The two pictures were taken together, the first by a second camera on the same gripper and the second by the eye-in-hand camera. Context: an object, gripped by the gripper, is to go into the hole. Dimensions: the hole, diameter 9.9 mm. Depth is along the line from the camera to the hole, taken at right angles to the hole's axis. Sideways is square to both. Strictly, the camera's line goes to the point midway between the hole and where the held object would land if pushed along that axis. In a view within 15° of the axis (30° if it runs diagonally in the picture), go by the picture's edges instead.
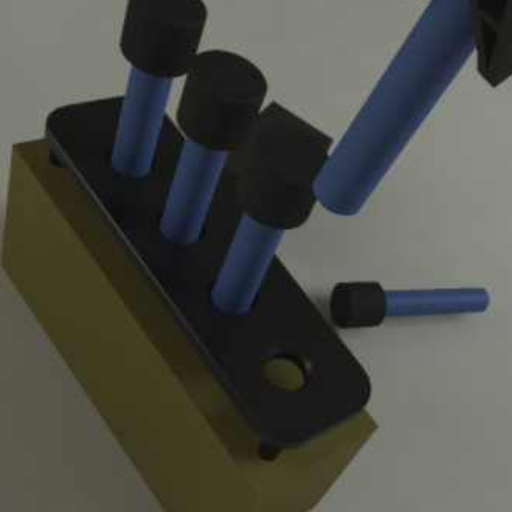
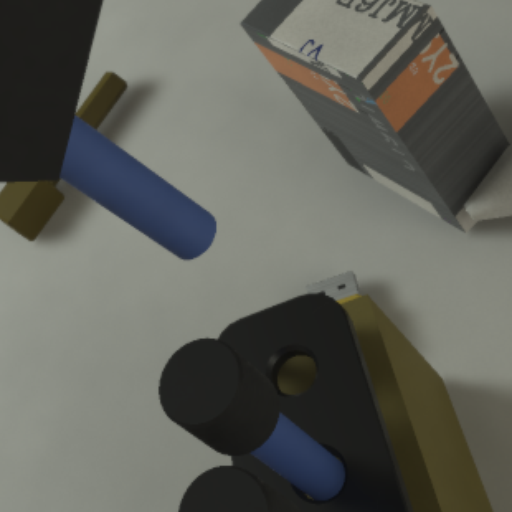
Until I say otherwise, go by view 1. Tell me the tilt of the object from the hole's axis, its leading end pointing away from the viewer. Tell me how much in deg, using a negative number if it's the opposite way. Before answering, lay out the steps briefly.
If it were straight, the object would be seen about 48° from end-on
It's seen about 55° from end-on
Its tail end leans 55 - 48 = 7° away from the viewer, so its leading end points toward the viewer
So: -7

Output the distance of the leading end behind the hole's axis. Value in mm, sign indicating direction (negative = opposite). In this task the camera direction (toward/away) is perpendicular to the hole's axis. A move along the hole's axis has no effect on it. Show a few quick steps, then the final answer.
View 1: leading end at (333, 199), hole at (287, 368)
View 2: leading end at (198, 238), hole at (291, 370)
Let g be the gap along the axis, d the offset away from view 1's camera, and s the offset to the right in view 1
s ≈ -7.7 mm
In view 1 it looks 29.2 mm out along the axis: 0.6 g + 0.8 d + 0.03 s = 29.2
In view 2 it looks -6.2 mm across the axis (down is positive): 1.0 d = -6.2
Solving: g = 57.3 mm, d = -6.2 mm
So: -6.2

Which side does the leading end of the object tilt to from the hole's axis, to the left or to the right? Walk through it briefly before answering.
Leading end at (333, 199)
30 mm back along its center line: (425, 66)
If it were straight, that would be at (402, 64)
The difference has a component of 20.2 px to the right
At about 6.76 px/mm, that's 20.2 / 6.76 = 3.0 mm
Its tail end leans asin(3.0 / 30) = 6° that way, so its leading end points to the left
So: Left
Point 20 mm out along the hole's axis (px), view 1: (316, 318)
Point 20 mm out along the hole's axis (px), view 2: (247, 331)
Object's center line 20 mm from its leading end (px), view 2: (119, 182)
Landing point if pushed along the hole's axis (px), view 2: (337, 370)
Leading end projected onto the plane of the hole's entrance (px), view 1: (246, 372)

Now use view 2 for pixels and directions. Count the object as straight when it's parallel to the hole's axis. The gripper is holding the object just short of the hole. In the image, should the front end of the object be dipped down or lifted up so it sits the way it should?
down

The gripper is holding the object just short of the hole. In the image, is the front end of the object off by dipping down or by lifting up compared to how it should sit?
up
